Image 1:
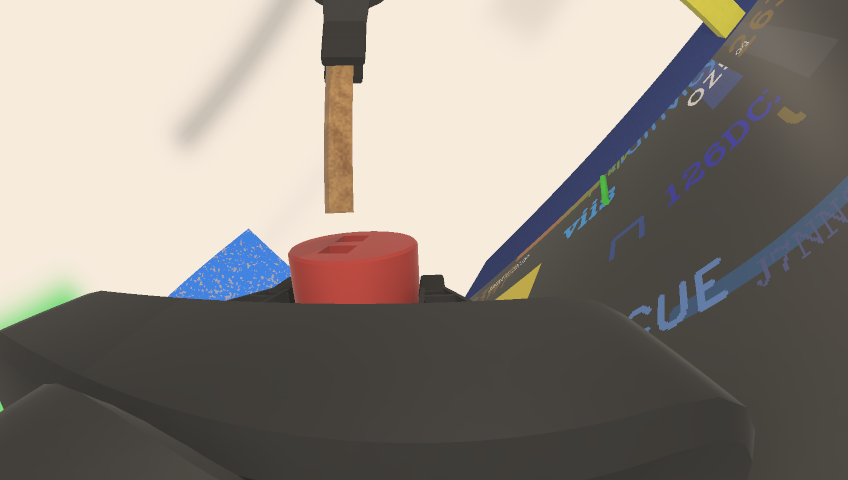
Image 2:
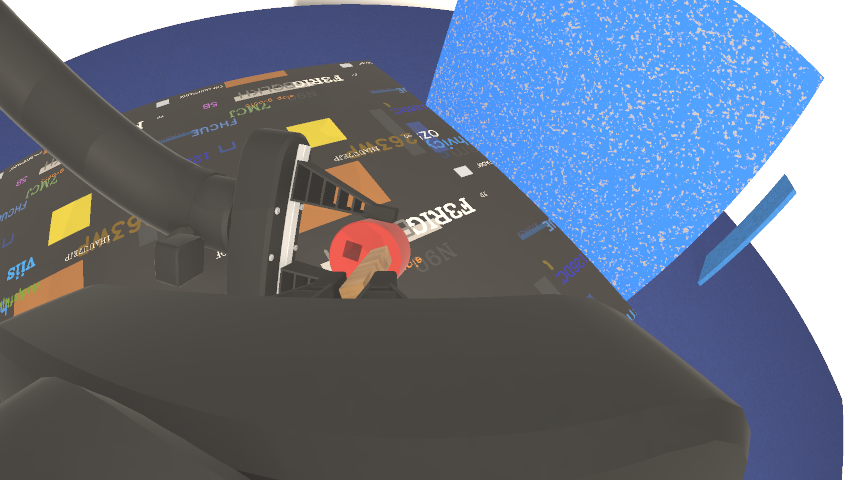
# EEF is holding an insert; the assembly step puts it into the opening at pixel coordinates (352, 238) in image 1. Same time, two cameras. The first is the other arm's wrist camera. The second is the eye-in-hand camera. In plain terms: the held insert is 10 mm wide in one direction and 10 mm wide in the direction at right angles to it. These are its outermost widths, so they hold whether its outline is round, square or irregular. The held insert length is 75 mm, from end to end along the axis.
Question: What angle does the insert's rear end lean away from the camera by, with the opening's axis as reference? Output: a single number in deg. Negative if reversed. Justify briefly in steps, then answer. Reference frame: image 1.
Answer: If it were straight, the insert would be seen about 83° from end-on
It's seen about 90° from end-on
Its rear end leans 90 - 83 = 7° away from the camera, so its tip points towards the camera
Answer: 7
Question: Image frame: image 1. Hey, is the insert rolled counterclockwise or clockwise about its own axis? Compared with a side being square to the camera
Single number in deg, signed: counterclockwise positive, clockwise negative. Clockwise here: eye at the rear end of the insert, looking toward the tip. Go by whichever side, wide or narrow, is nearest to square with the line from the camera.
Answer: 13
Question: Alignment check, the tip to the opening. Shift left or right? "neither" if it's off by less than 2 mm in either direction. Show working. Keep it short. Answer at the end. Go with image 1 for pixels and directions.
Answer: Tip at (339, 212), opening at (352, 238)
Gap along the axis ≈ 10.0 mm
Pushed straight in, it lands at (341, 236)
Its miss has a component of 11.4 px left
Scale that way ≈ 2.43 px/mm
Offset = 11.4 / 2.43 = 4.7 mm
Answer: right
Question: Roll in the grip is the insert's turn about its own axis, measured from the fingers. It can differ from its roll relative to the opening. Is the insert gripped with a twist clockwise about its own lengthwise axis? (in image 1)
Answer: no
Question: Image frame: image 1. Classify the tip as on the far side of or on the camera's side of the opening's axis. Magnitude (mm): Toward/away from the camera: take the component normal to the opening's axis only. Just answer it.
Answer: 5.8 mm to the far side
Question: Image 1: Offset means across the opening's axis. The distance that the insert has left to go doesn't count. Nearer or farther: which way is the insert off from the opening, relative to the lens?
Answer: Farther
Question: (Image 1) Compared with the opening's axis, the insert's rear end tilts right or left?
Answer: right
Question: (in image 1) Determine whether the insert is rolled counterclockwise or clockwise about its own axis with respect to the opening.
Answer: counterclockwise
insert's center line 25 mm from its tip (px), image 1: (337, 152)
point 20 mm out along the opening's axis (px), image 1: (348, 188)
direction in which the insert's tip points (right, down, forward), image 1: [0.03, 1.00, 0.09]
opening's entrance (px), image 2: (377, 260)
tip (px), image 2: (381, 255)
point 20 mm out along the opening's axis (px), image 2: (367, 266)
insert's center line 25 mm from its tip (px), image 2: (375, 265)
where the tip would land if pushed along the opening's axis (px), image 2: (385, 252)
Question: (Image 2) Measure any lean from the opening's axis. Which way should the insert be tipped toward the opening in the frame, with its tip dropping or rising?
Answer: dropping
